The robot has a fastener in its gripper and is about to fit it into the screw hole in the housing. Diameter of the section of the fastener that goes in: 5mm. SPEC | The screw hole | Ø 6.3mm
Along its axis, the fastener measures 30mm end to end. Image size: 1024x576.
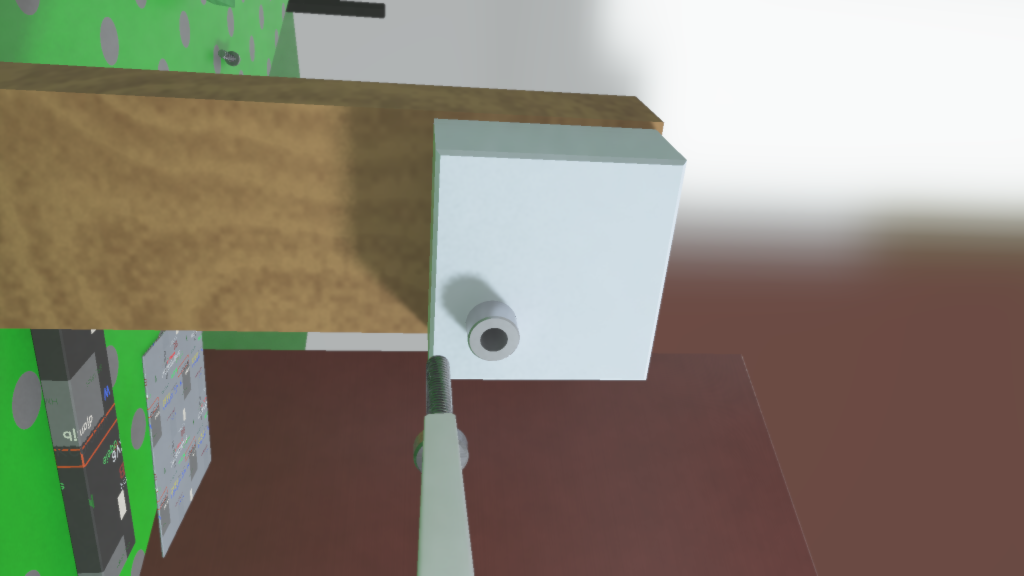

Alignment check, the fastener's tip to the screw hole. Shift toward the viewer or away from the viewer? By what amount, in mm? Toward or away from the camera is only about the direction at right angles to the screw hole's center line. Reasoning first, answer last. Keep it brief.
Tip at (437, 364), screw hole at (494, 339)
Gap along the axis ≈ 14.3 mm
Pushed straight in, it lands at (436, 329)
Its miss has a component of 16.0 px toward the viewer
Scale that way ≈ 3.81 px/mm
Offset = 16.0 / 3.81 = 4.2 mm
Final answer: away, 4.2 mm
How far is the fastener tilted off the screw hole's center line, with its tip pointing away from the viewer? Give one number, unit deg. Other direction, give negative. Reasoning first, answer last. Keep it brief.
Tip at (437, 364)
10 mm back along its center line: (438, 392)
If it were straight, that would be at (438, 392)
The difference has a component of 0.0 px toward the viewer
At about 4.23 px/mm, that's 0.0 / 4.23 = 0.0 mm
Its rear end leans asin(0.0 / 10) = 0° that way
Final answer: 0
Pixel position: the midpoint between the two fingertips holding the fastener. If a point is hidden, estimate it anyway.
(440, 443)
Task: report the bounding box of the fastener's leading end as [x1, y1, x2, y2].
[426, 354, 449, 374]
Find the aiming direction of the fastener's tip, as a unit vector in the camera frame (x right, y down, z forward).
[-0.11, -0.46, 0.88]
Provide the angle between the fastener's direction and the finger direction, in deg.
0°
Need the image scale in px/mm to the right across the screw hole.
4.4
